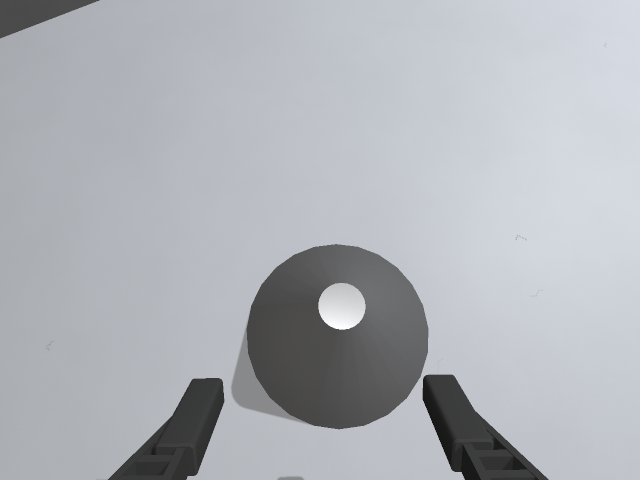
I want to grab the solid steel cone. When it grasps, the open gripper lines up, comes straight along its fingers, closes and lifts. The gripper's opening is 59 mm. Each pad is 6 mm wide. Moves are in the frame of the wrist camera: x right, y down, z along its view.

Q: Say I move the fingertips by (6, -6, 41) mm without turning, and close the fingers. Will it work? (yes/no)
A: no
